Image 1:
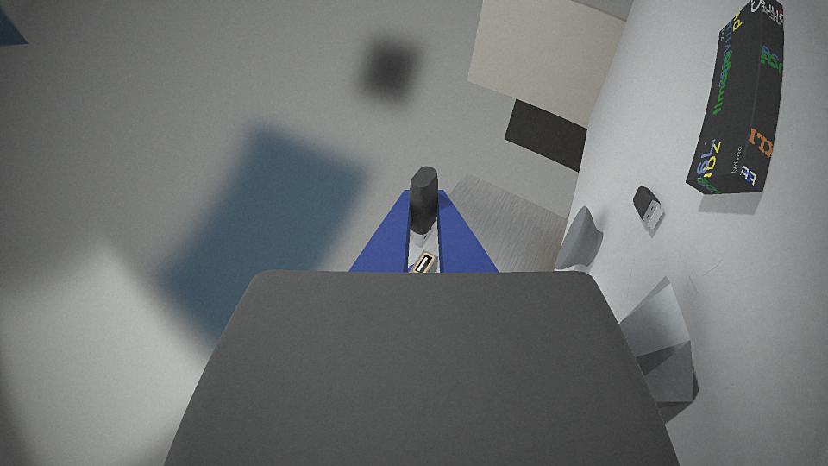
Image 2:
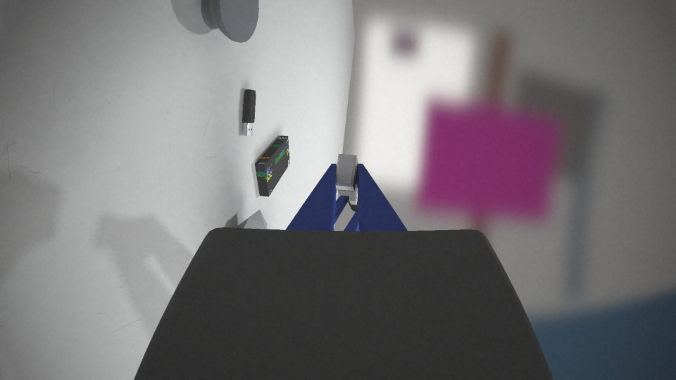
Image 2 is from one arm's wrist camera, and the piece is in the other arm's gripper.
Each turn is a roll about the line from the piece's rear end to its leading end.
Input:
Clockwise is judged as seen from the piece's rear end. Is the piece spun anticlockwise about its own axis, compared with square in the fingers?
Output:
No

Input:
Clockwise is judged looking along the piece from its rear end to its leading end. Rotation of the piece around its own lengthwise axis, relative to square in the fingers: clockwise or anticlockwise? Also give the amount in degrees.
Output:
Clockwise, 29°

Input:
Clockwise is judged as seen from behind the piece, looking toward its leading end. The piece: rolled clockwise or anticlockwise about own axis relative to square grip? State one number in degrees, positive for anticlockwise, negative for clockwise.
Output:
-29

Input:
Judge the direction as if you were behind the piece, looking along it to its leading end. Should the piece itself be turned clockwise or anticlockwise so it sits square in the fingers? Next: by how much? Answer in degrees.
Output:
Anticlockwise, 29°
